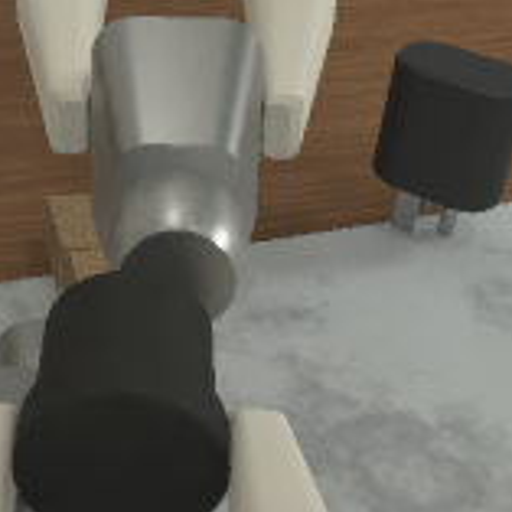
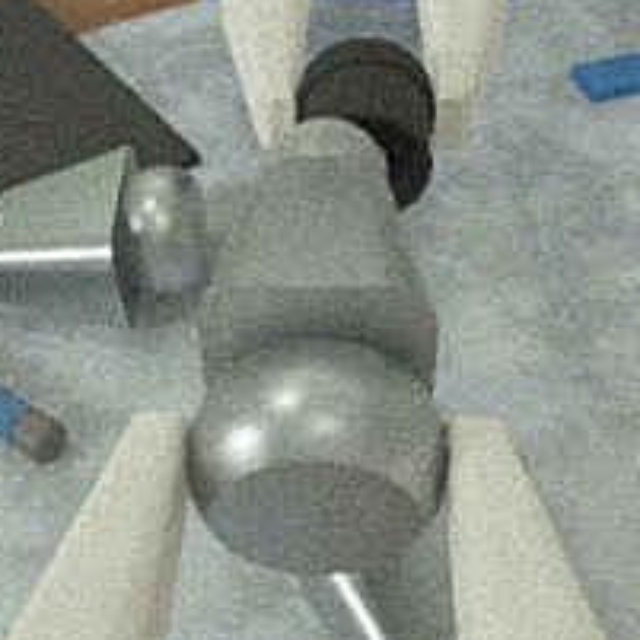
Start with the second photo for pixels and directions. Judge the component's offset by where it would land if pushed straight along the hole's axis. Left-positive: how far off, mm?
6.5 mm
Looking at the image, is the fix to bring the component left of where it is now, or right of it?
The fix is to bring it right.
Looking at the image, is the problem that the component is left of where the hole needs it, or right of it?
It's left of it.
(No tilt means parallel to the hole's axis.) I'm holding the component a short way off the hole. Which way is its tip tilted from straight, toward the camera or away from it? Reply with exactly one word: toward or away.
toward
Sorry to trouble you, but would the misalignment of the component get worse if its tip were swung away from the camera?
No
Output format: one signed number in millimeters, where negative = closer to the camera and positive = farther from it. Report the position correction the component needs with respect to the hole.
5.3
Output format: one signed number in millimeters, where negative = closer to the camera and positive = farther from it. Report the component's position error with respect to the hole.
-5.3
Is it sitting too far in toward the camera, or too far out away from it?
Too far in toward the camera
